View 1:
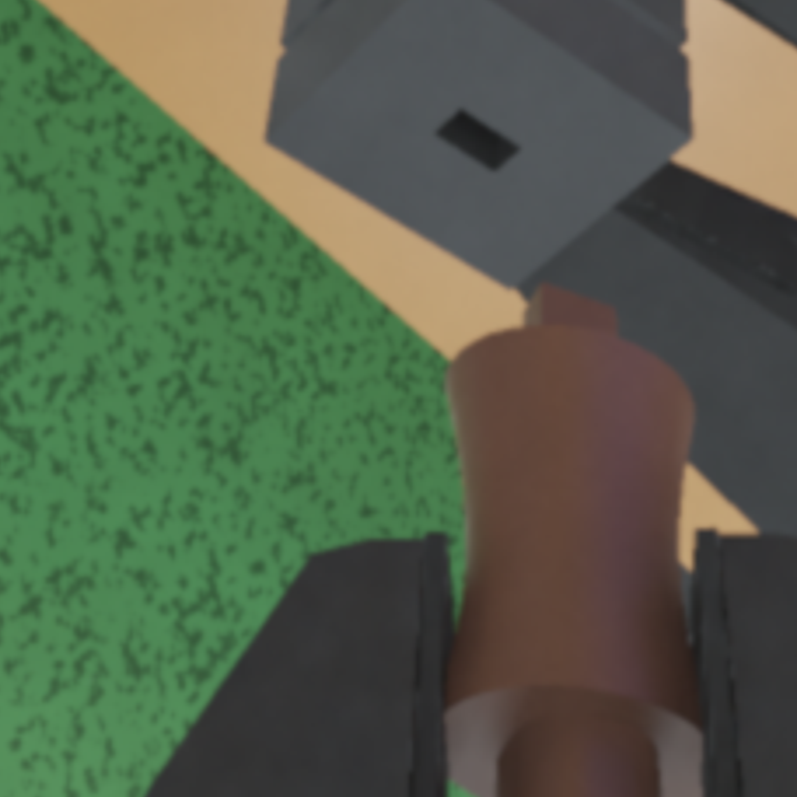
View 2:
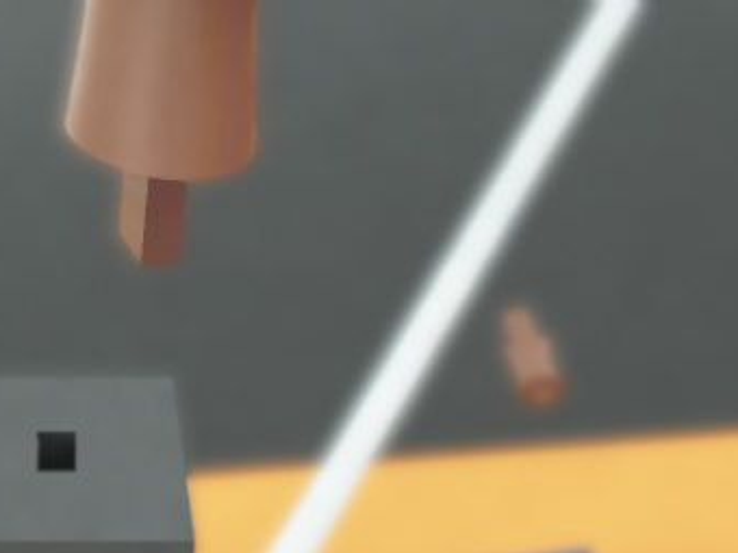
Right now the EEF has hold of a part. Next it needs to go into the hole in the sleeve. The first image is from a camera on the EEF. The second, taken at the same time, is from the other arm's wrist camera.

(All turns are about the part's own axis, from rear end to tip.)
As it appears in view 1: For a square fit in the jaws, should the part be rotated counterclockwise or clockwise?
Counterclockwise
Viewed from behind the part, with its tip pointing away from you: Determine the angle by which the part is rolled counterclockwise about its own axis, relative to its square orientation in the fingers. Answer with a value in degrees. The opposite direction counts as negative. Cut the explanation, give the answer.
-27
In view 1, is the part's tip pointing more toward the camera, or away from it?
Away
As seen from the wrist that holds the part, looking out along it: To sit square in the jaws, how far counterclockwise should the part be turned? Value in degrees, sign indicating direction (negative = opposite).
27
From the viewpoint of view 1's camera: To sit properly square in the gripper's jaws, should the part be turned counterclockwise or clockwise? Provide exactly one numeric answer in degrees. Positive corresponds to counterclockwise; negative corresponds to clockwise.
27
